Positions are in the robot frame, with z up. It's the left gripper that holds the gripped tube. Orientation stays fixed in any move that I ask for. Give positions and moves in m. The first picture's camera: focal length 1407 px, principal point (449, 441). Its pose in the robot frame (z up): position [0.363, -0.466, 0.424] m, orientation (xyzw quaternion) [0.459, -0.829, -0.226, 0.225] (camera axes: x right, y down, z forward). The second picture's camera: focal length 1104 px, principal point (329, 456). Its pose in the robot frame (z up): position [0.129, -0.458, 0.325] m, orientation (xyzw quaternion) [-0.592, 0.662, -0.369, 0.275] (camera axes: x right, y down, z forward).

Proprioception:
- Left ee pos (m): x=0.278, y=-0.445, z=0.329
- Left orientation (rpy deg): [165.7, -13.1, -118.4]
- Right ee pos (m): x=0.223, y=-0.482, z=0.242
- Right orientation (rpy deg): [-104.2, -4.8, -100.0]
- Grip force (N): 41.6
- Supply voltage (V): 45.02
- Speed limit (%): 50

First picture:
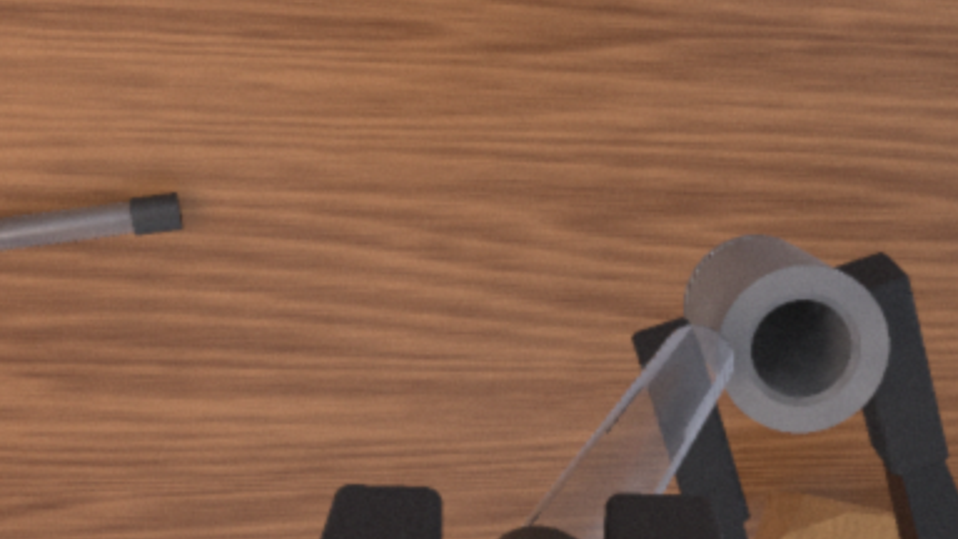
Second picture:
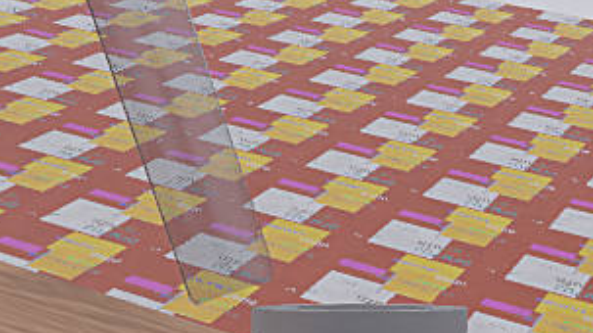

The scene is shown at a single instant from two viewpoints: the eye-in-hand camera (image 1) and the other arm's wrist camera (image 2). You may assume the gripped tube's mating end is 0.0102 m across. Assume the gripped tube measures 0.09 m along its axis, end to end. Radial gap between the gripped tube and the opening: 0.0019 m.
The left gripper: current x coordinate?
0.278 m
